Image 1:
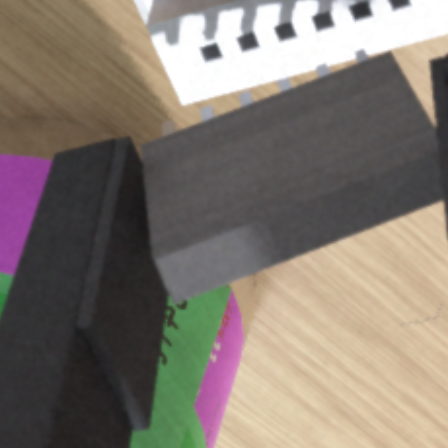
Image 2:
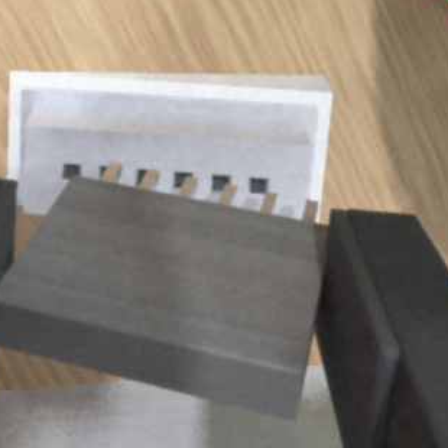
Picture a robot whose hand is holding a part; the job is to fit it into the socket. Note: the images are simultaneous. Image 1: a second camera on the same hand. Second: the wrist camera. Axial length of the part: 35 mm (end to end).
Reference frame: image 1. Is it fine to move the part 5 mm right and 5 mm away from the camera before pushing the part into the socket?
Not yet. That move goes the wrong way. Tilt the part's back end 9° left and 12° away from the camera, pivoting on its leading end. Move the part 5 mm right and 5 mm towards the camera. Then guide it straight in.
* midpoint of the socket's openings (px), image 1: (304, 27)
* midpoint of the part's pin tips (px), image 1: (265, 90)
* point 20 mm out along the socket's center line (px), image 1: (301, 120)
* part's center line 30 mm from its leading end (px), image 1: (302, 202)
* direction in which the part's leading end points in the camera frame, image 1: [-0.18, -0.32, 0.93]
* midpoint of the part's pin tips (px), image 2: (211, 186)
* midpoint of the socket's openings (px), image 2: (164, 180)
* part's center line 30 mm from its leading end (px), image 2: (150, 327)
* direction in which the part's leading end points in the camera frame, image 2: [0.32, -0.35, 0.88]
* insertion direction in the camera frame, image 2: [0.09, -0.24, 0.97]
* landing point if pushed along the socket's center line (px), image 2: (209, 164)
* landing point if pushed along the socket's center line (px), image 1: (267, 56)
